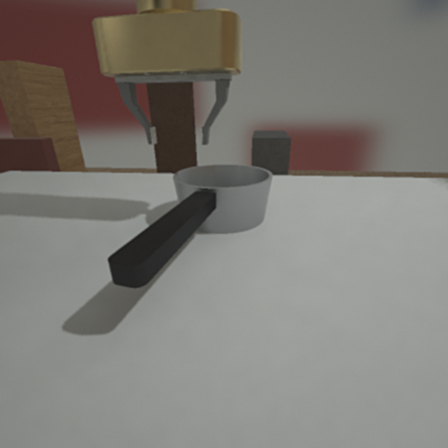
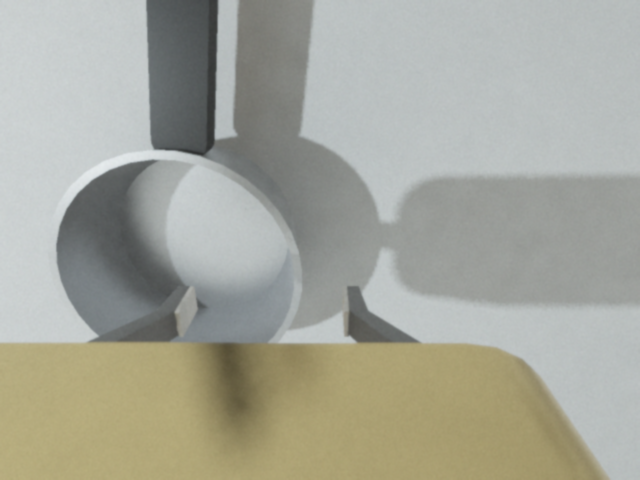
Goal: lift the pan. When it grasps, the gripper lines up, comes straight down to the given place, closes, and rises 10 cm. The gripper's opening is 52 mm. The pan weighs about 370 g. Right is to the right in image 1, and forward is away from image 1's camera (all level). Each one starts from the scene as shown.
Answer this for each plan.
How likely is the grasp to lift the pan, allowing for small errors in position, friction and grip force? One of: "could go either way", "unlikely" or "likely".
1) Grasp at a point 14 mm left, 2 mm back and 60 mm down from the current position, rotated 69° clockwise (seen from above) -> unlikely
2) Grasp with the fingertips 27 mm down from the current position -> unlikely
